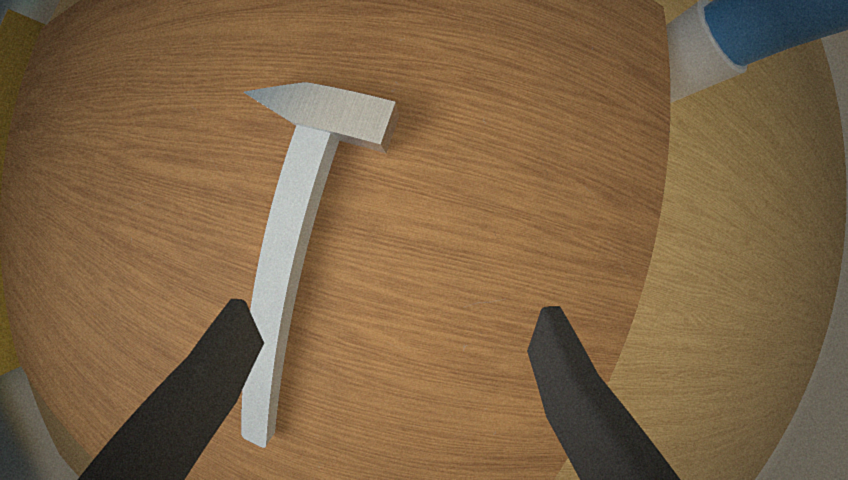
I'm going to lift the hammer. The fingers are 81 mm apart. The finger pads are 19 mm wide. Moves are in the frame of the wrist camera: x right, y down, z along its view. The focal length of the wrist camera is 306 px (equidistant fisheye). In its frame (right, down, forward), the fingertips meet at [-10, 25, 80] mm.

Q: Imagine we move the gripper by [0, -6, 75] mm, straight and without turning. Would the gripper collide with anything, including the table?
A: No.

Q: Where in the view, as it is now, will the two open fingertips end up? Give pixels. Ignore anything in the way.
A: [328, 275] and [484, 277]

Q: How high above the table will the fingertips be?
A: 38 mm

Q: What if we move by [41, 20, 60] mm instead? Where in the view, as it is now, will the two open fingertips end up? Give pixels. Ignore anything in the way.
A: [404, 334] and [565, 329]

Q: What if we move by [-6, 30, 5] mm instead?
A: [261, 400] and [501, 414]
